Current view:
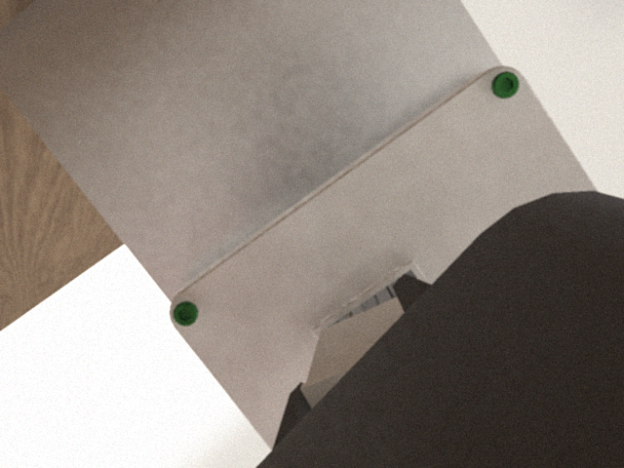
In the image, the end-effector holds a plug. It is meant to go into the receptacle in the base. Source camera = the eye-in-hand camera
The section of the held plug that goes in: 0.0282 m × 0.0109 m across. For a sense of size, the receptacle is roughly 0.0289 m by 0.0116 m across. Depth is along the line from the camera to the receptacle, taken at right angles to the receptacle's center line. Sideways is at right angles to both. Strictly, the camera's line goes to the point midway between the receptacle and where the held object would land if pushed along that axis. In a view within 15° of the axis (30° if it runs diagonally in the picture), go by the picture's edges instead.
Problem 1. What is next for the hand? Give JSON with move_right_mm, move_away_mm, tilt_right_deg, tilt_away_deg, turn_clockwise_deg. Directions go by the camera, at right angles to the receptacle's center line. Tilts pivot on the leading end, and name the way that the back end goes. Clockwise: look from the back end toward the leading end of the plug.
{"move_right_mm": 0.0, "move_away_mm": 0.1, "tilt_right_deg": 10, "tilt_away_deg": -3, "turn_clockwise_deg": -8}

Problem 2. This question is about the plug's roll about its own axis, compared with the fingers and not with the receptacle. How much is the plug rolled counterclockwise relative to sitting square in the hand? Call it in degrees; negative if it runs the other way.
-20.7

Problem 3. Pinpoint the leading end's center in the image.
(380, 326)

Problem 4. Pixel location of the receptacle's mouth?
(377, 318)

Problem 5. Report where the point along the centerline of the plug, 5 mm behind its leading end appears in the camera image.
(380, 335)

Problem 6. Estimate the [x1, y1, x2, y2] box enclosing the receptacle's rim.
[319, 269, 436, 366]

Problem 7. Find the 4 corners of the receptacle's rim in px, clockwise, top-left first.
(319, 332), (411, 269), (436, 304), (345, 366)

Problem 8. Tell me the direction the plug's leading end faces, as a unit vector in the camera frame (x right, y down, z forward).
[0.14, -0.27, 0.95]

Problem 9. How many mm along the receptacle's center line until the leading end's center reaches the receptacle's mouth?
6.8 mm

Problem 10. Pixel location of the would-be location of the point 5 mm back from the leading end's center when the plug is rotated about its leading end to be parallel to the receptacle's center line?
(383, 333)

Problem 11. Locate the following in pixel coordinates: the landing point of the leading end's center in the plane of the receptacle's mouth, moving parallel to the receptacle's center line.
(377, 318)
